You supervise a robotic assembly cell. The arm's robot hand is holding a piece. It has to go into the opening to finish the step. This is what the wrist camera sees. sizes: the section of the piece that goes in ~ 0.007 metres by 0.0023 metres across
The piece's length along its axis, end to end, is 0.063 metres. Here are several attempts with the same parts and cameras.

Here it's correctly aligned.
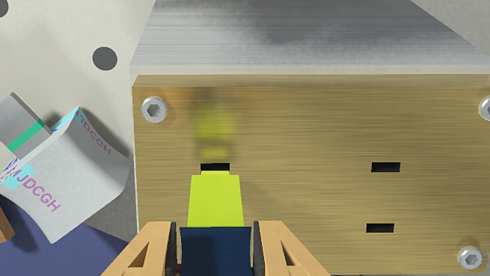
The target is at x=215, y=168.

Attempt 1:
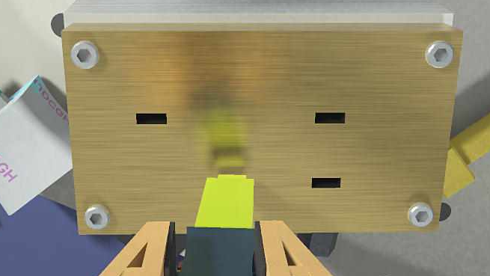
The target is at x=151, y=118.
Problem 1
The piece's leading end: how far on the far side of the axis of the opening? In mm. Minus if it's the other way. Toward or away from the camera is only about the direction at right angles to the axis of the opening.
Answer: 12.8
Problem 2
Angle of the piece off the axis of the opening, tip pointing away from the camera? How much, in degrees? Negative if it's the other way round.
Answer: 1
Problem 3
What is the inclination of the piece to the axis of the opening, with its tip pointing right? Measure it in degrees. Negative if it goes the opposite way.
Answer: 5
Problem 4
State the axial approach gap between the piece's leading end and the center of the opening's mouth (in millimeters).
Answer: 3.0 mm

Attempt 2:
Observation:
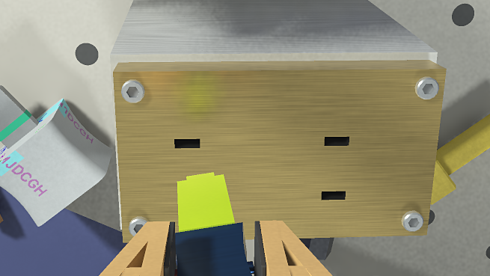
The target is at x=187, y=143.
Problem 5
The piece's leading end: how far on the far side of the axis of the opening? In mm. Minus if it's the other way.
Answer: -0.1
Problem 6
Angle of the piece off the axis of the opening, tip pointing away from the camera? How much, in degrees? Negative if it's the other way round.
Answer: 1
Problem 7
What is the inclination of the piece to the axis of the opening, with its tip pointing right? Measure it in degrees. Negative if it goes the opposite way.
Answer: -2
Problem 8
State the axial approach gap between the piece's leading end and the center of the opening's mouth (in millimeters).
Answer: 28.1 mm

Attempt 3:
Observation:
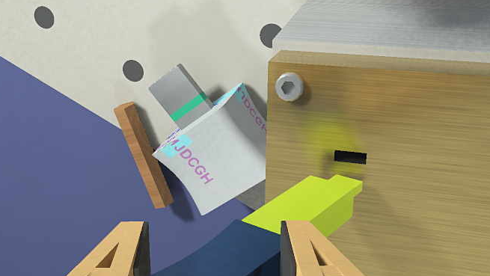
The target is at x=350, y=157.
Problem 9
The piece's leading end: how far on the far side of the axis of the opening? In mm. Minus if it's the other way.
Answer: 5.6
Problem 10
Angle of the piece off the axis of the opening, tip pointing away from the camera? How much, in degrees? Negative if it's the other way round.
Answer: -6
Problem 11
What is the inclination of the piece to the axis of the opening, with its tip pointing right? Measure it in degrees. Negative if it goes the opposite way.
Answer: 19
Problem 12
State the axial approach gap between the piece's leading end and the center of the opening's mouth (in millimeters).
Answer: 1.3 mm

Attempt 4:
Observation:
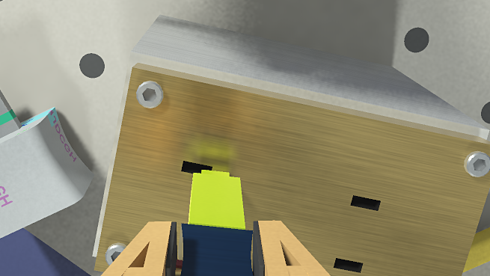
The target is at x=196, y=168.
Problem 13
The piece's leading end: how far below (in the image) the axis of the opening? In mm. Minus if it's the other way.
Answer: 1.6
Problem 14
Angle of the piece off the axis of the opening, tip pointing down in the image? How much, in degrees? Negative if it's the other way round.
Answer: -7
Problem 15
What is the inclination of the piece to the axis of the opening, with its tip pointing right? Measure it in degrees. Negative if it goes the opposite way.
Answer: 1
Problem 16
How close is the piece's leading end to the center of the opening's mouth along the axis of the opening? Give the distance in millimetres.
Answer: Unclear from nearly end-on: about 0 to 10 mm. A look from the side would settle it.

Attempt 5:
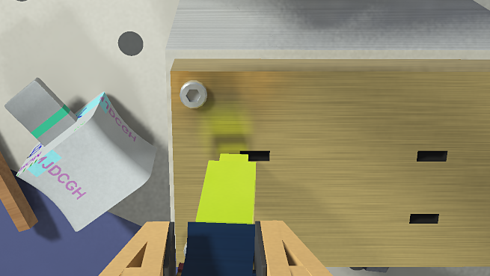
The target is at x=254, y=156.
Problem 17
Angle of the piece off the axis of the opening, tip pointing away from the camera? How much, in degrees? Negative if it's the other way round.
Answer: -5
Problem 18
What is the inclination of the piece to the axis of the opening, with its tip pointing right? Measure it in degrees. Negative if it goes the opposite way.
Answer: 5
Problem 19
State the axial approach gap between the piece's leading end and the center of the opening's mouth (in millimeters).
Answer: 0.5 mm

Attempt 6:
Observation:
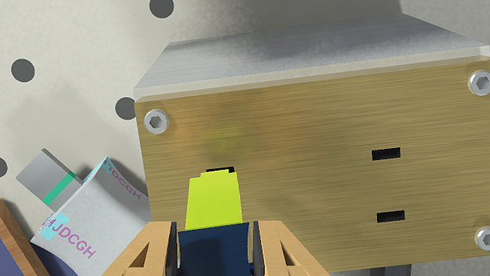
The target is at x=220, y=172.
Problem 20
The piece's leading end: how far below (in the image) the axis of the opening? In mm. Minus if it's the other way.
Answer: -2.3
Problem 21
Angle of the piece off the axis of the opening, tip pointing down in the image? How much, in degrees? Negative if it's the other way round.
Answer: -7
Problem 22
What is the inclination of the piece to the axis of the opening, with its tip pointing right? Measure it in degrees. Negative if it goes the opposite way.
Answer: -3
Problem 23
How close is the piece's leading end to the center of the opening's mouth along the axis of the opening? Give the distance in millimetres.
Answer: Unclear from nearly end-on: about 4 to 22 mm. A look from the side would settle it.

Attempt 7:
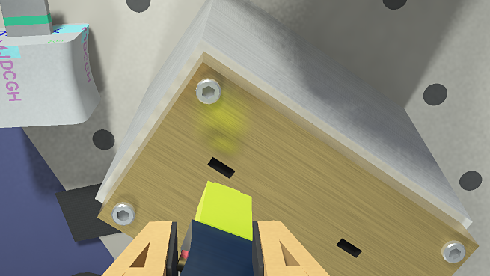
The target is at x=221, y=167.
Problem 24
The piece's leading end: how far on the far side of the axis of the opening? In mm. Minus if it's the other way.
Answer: 0.8
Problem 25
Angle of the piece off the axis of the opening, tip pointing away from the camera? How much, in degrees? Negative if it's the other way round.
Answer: 6
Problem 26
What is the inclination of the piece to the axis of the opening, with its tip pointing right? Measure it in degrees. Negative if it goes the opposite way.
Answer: 2
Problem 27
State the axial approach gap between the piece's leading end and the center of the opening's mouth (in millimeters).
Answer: 13.4 mm
